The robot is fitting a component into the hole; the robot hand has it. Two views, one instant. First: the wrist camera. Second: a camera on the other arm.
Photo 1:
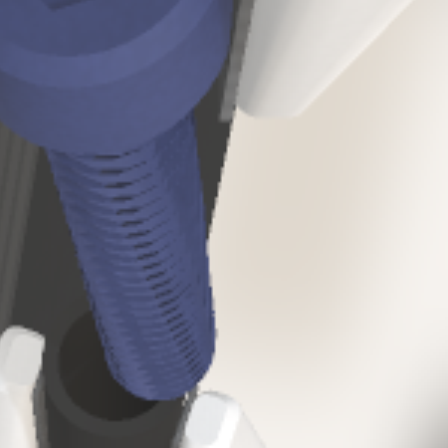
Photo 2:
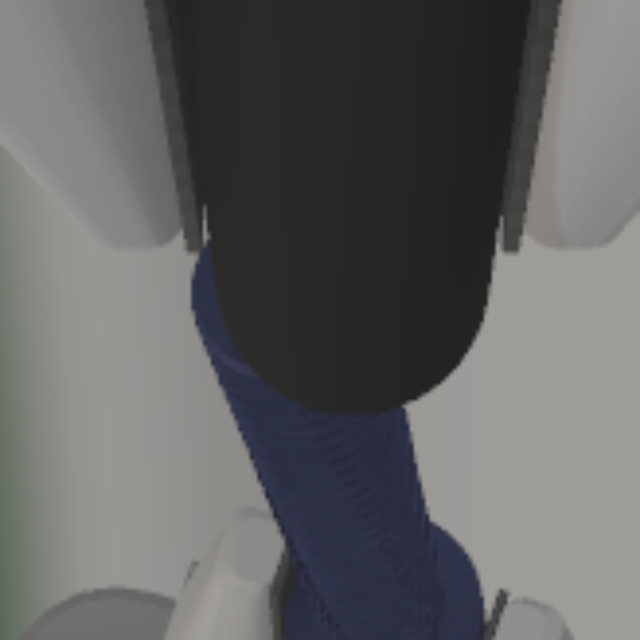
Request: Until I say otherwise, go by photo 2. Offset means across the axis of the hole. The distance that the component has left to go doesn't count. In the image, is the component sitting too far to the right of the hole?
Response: No
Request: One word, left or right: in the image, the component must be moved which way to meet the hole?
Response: right
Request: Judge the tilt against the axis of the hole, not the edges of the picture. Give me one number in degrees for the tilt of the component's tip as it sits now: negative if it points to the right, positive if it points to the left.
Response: +8°
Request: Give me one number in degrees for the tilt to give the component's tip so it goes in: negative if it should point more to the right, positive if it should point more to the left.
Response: -8°
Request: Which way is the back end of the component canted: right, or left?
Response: It's canted right.
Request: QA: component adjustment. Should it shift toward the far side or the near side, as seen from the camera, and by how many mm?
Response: Near side, 2 mm
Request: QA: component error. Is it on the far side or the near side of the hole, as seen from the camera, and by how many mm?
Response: Far side, 2 mm
